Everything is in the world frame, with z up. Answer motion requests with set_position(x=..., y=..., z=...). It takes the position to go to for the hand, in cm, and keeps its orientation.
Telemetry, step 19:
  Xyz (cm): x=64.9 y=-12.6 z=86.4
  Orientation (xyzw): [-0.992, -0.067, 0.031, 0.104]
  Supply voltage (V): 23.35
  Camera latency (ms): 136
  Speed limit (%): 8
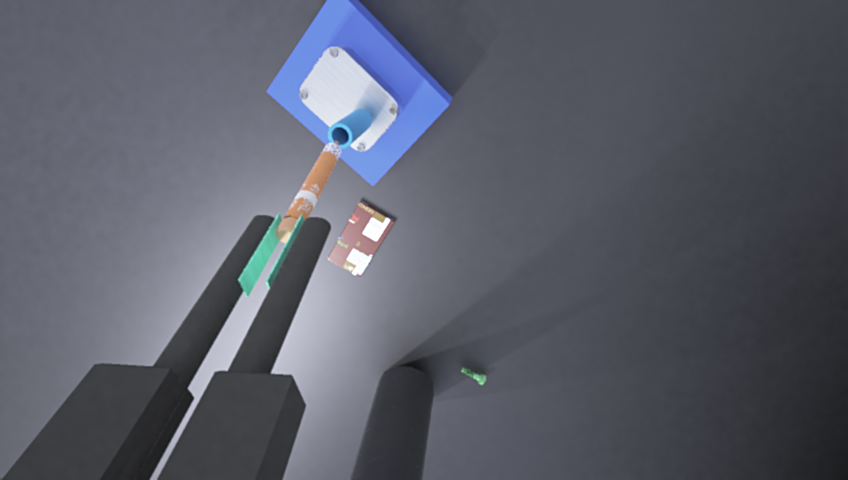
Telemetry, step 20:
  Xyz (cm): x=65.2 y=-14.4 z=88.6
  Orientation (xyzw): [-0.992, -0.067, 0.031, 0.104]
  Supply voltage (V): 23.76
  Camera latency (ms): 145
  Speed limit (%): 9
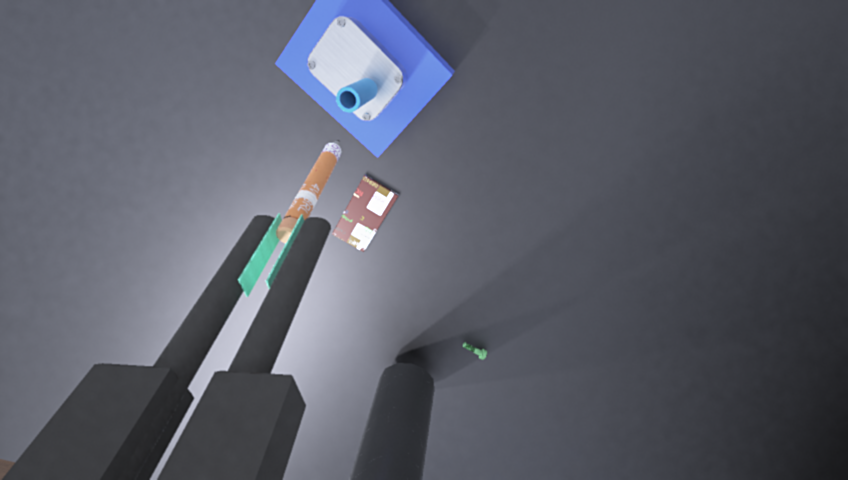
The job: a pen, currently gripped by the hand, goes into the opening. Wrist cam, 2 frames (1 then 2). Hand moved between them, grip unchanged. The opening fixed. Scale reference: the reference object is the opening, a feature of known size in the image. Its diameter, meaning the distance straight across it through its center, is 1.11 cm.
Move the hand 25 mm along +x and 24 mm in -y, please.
set_position(x=67.7, y=-16.8, z=88.6)
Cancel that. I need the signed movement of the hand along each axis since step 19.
x=0.3 y=-1.8 z=2.2
